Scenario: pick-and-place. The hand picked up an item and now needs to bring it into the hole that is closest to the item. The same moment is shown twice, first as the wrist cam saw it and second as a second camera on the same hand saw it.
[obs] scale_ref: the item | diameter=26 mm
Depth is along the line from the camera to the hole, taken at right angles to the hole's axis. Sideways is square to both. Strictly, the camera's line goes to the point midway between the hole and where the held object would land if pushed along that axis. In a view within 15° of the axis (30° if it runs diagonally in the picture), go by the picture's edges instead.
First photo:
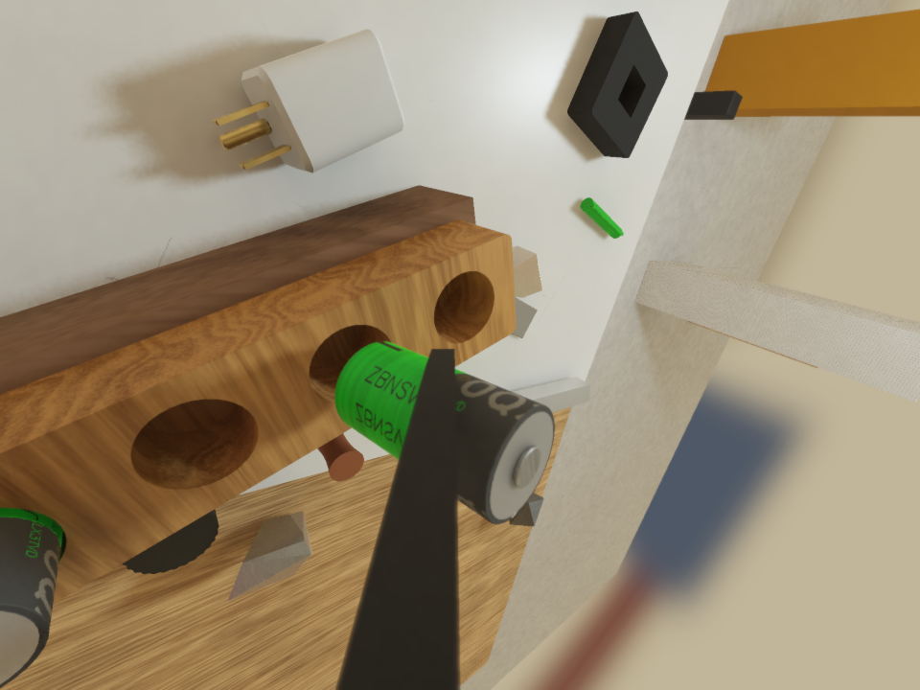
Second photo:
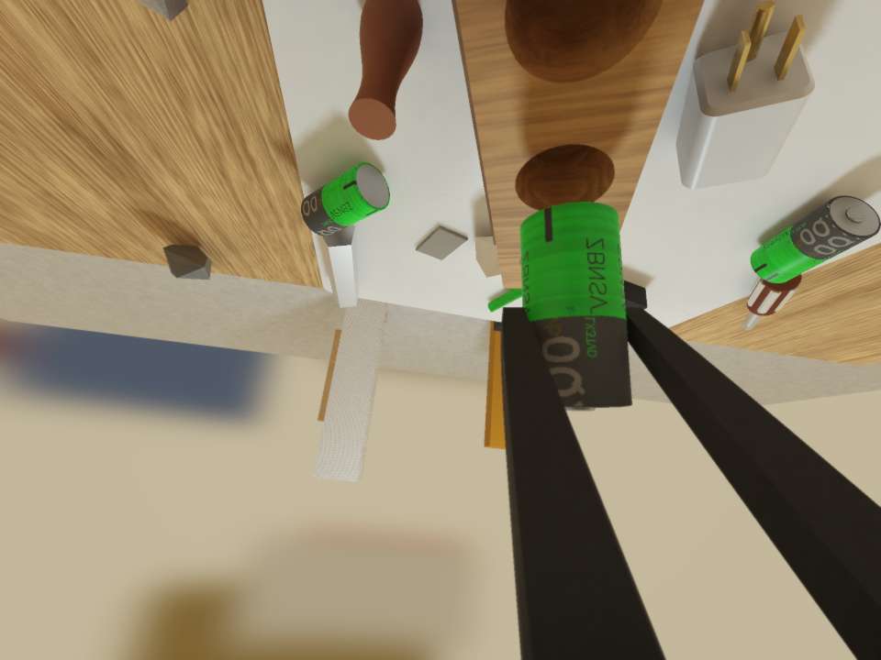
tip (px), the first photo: (374, 385)
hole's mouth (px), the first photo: (354, 365)
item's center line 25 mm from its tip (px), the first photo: (437, 418)
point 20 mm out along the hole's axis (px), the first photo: (384, 398)
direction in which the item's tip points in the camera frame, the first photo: [-0.75, -0.27, 0.60]
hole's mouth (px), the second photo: (562, 182)
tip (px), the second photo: (567, 223)
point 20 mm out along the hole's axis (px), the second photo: (564, 240)
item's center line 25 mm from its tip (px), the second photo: (571, 310)
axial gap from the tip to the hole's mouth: 14.2 mm
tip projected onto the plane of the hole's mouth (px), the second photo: (566, 182)
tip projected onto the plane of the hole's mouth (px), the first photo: (353, 363)
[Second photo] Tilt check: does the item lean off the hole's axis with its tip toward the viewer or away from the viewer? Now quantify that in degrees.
12° toward
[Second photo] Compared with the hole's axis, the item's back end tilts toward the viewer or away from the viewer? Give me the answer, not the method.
away
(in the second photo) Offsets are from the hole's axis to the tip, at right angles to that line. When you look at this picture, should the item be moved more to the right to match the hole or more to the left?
left
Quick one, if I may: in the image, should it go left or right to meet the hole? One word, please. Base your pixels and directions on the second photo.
left
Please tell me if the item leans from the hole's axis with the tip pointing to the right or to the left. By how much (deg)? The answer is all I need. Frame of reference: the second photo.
1° left
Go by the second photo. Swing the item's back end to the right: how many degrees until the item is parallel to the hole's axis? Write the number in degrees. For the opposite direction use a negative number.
-1
